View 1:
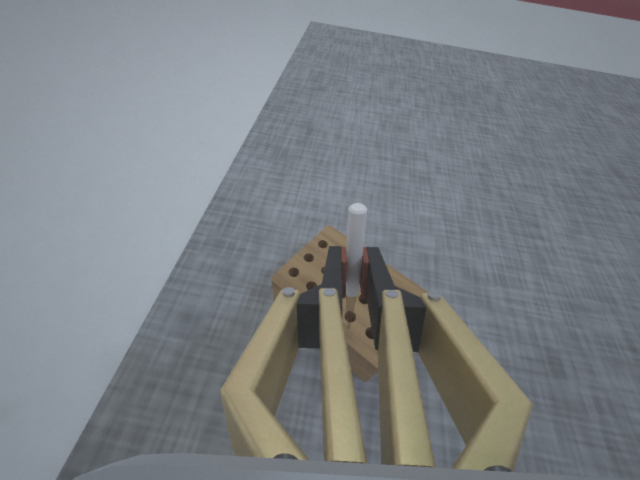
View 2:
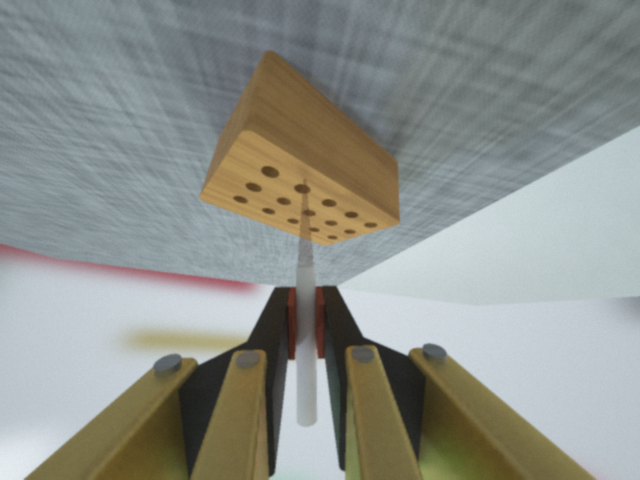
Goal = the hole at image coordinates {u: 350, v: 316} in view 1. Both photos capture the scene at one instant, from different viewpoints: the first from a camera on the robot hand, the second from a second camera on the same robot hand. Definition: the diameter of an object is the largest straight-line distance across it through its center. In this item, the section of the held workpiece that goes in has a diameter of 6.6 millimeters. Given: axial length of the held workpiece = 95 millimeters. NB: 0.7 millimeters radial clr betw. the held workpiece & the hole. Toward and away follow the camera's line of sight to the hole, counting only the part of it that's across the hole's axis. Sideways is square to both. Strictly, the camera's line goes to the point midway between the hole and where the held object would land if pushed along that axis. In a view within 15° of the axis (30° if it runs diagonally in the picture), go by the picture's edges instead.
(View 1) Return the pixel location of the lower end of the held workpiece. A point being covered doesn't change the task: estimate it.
(348, 328)
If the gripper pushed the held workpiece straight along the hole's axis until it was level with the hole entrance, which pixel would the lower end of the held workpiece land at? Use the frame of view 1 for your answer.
(348, 328)
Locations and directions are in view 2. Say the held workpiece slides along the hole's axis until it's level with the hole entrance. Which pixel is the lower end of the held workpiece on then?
(304, 179)
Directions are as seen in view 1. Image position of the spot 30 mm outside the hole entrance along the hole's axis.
(359, 297)
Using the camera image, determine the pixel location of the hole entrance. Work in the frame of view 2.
(302, 189)
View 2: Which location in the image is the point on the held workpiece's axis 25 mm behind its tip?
(305, 236)
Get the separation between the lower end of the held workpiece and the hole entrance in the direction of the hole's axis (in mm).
0.3
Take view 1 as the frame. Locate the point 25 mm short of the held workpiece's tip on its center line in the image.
(350, 305)
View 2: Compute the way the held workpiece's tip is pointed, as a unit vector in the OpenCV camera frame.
[-0.02, -0.99, 0.14]
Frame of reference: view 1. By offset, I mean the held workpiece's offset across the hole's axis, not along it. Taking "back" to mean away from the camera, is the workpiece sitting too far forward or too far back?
too far forward
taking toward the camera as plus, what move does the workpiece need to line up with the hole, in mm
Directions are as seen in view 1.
-7.8 mm
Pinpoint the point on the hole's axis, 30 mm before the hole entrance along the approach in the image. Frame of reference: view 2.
(293, 249)
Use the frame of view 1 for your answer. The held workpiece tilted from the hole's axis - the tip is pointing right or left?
right
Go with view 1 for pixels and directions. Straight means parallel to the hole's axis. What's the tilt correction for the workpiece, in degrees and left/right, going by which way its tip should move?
12° left
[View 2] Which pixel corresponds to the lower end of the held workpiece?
(304, 179)
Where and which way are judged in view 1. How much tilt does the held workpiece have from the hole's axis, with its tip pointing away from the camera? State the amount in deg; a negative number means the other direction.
-8
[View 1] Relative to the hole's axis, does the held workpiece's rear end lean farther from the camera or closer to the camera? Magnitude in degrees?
8 deg farther
